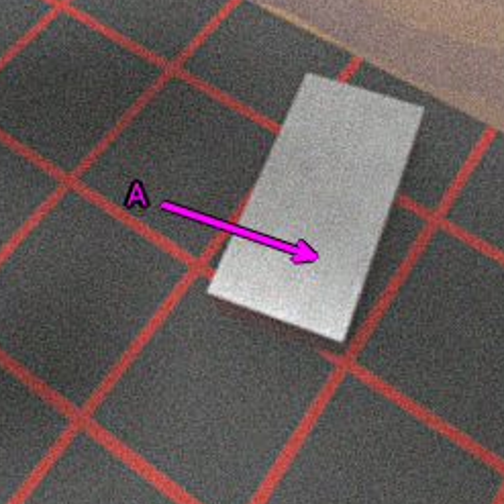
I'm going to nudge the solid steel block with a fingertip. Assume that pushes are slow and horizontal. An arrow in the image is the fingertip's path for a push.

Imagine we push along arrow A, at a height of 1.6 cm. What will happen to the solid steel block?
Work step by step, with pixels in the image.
The push goes from (164, 204) to (313, 256).
In the image, it goes mostly right.
The center of mass is at (323, 208). Projected to the push's height, it's at (323, 201).
The push's line passes below the center of mass.
Pushing right, below the center of mass, turns it counterclockwise.
Answer: It slides, and turns counterclockwise by about 40° (seen from above).
